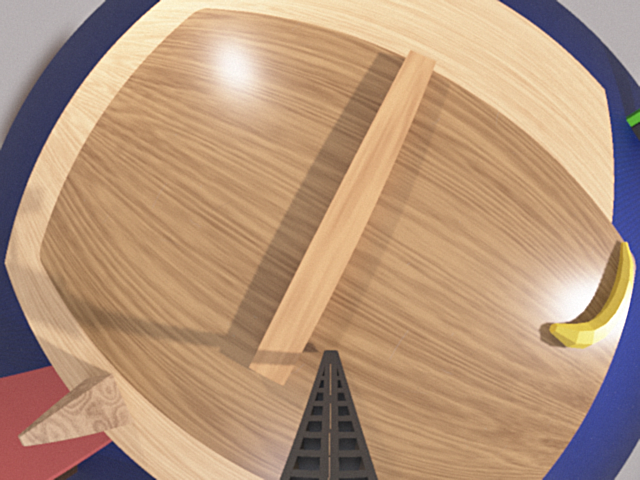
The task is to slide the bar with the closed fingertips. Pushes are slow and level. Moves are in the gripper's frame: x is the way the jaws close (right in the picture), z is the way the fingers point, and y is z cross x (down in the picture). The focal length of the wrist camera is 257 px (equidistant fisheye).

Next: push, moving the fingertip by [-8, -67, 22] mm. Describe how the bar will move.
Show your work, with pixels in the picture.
The push goes from [330, 354] to [318, 243].
In the picture, it goes mostly up.
The center of mass is at [362, 185].
The push's line passes left of the center of mass.
Pushing up, left of the center of mass, turns it clockwise.
Answer: It slides, and turns clockwise by about 10° (seen from above).
